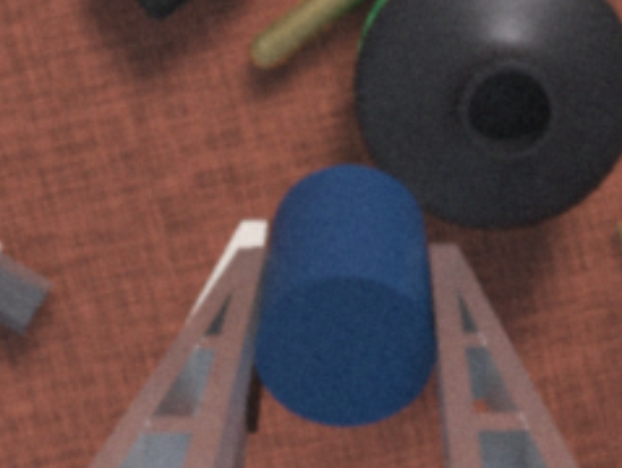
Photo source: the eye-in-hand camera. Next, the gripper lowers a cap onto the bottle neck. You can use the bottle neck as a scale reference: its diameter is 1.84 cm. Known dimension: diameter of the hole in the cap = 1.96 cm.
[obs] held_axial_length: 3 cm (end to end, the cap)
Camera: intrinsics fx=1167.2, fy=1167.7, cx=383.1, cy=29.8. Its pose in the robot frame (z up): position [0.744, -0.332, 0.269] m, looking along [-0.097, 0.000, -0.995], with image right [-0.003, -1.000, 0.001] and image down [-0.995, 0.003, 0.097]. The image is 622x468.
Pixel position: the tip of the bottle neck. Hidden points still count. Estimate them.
(509, 112)
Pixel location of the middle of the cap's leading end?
(348, 232)
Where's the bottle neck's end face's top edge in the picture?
(510, 62)
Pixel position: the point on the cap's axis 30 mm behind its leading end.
(345, 352)
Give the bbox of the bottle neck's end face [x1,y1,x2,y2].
[459, 62, 559, 162]
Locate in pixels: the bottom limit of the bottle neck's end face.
(509, 162)
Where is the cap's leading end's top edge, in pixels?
(347, 164)
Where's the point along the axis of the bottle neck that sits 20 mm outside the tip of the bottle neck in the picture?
(522, 132)
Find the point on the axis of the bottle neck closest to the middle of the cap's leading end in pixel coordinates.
(533, 149)
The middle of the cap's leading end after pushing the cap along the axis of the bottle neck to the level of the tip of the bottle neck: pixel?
(353, 182)
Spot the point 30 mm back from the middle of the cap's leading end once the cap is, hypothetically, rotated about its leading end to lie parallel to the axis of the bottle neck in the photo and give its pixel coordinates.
(341, 295)
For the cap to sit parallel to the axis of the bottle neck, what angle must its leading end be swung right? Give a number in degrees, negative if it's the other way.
0.8
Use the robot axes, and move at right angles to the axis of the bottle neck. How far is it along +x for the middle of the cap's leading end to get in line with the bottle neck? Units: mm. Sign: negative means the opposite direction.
12.9
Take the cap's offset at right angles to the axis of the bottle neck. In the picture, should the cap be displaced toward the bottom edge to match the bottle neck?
No
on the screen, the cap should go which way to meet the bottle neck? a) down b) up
b
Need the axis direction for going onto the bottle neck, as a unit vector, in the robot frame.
[0.00, 0.00, -1.00]
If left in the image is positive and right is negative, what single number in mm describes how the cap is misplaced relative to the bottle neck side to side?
+28.3 mm
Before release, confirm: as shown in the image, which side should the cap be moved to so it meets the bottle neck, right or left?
Right
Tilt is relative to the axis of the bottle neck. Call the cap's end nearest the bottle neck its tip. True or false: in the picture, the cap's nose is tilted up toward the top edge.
True
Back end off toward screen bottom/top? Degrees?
Toward screen bottom, 15.4°
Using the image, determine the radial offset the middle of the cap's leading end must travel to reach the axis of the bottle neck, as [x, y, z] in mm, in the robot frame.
[12.9, -28.3, 0.0]
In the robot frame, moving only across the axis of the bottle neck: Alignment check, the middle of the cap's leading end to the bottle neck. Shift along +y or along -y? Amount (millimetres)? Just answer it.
-y, 28.3 mm
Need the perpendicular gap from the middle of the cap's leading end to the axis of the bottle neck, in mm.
31.1 mm
